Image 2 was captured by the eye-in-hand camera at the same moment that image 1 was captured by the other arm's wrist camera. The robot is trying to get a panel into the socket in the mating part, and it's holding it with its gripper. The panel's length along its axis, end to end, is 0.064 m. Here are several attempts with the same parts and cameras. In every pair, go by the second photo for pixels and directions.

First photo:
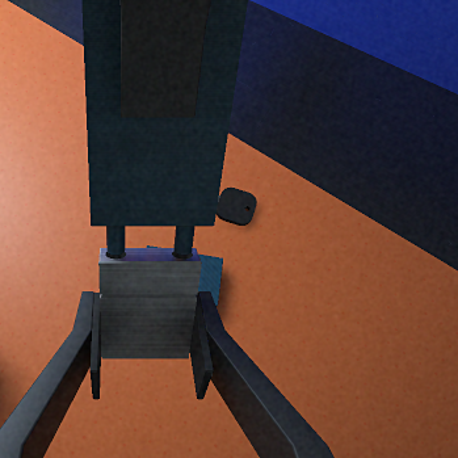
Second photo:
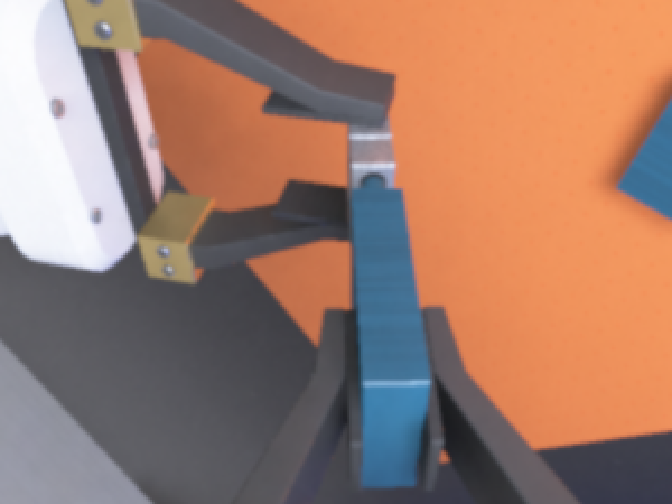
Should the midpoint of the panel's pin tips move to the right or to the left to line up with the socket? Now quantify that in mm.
0.0 mm
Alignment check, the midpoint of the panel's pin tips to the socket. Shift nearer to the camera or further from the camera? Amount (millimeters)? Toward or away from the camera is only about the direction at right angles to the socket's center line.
0.0 mm
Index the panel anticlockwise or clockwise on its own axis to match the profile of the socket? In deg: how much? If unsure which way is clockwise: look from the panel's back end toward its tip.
0°
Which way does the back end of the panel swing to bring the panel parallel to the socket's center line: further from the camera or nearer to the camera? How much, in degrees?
0°
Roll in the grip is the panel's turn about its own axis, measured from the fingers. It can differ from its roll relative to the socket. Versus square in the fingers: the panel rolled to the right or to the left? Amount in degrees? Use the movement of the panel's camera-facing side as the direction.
0°
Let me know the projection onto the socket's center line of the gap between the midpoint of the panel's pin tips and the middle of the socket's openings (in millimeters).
0.7 mm

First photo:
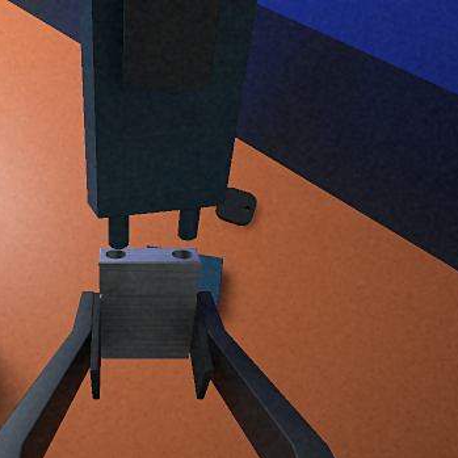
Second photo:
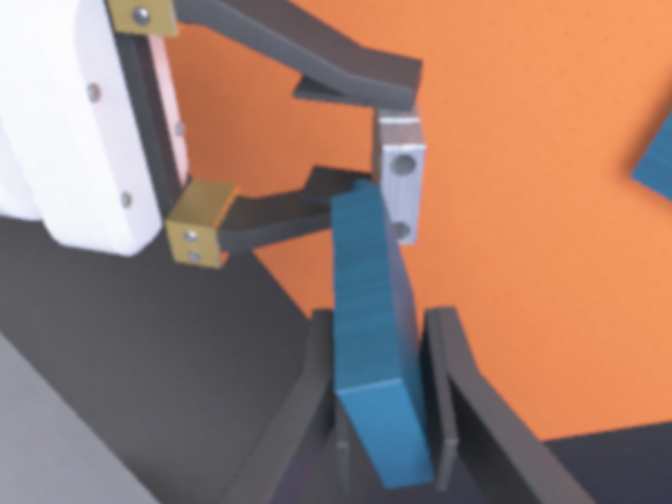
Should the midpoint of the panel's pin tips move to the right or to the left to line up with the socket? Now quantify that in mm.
right, 7.4 mm
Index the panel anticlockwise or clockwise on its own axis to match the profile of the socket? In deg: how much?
clockwise, 16°
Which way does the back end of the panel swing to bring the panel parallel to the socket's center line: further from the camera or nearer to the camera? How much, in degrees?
0°
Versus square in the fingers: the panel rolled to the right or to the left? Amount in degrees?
left, 16°
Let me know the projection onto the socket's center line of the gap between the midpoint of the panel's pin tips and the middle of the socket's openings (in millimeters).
7.5 mm
